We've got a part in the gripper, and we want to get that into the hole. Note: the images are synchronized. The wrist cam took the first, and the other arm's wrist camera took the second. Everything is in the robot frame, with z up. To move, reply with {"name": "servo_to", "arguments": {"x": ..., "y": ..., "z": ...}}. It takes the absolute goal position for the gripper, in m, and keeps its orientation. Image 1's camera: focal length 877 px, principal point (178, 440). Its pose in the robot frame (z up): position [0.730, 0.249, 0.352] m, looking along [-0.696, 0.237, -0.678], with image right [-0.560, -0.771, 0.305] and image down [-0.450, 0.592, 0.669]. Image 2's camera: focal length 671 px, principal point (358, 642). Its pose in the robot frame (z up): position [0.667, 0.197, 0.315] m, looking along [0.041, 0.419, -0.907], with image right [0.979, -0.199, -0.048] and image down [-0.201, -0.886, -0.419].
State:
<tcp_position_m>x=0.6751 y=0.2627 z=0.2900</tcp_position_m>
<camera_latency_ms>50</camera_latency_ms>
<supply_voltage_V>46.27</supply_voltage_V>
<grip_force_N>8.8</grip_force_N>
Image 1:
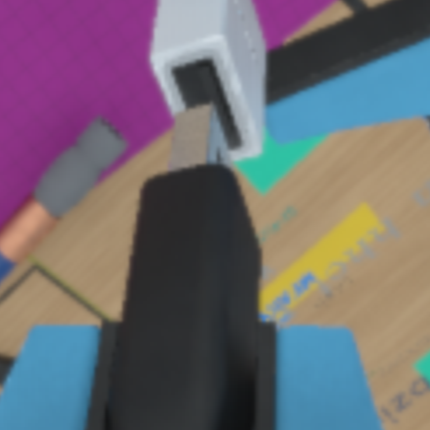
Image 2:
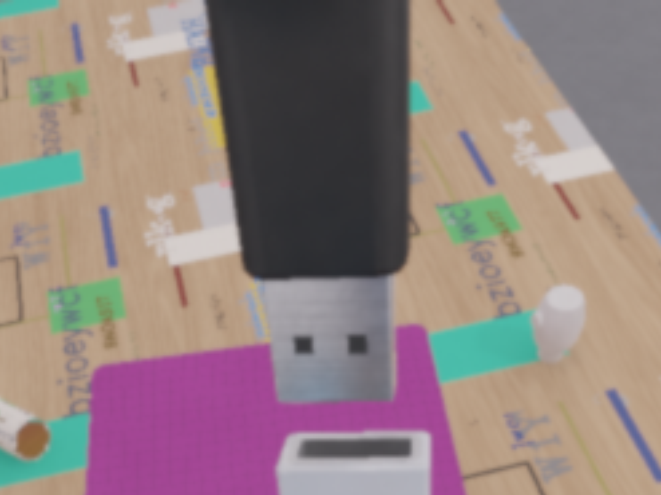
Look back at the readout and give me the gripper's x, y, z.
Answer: x=0.6751 y=0.2627 z=0.2900
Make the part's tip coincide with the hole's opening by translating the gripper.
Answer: {"name": "servo_to", "arguments": {"x": 0.6761, "y": 0.2599, "z": 0.2846}}
